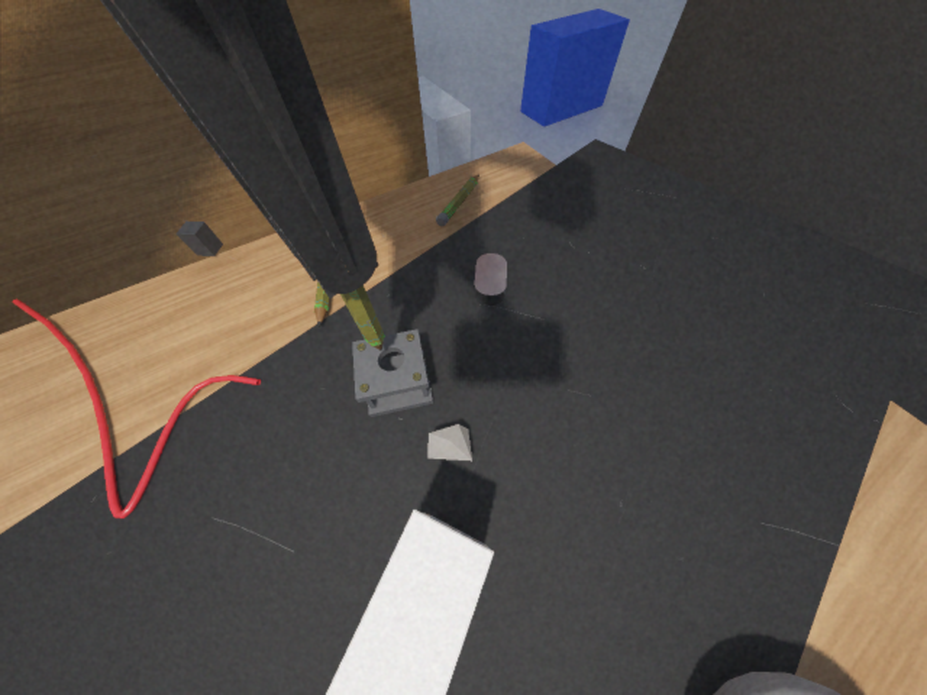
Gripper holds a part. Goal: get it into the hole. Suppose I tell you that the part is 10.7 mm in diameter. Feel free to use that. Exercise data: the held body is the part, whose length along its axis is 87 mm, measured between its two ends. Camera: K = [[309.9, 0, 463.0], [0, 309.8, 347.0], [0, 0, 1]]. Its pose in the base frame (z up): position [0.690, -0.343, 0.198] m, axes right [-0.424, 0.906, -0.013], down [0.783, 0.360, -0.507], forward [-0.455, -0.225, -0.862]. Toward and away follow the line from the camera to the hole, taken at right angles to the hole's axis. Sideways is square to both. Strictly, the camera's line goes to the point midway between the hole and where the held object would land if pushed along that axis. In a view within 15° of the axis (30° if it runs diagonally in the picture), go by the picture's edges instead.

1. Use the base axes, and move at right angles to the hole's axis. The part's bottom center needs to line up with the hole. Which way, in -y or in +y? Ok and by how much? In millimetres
+y, 5.1 mm

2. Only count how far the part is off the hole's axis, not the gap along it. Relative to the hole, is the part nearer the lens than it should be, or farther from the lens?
Farther

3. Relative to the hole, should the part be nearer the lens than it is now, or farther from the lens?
Nearer
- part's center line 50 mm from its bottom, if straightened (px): (354,294)

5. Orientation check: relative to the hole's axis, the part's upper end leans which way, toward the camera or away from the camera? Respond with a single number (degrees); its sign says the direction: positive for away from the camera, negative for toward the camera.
-4

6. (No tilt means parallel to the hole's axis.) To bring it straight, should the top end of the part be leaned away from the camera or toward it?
Lean it 4 degrees away from the camera.
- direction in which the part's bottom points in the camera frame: [-0.02, 0.45, 0.89]
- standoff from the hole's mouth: 7.6 mm
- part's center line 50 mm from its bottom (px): (356,300)
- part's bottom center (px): (380,350)
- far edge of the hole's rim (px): (386,348)

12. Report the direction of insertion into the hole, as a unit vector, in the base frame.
[0.00, 0.00, -1.00]
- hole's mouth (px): (391,359)

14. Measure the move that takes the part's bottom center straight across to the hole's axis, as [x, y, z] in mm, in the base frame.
[-0.2, 5.1, 0.0]

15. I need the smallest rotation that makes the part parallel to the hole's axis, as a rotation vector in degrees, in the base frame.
[3, -3, 0]
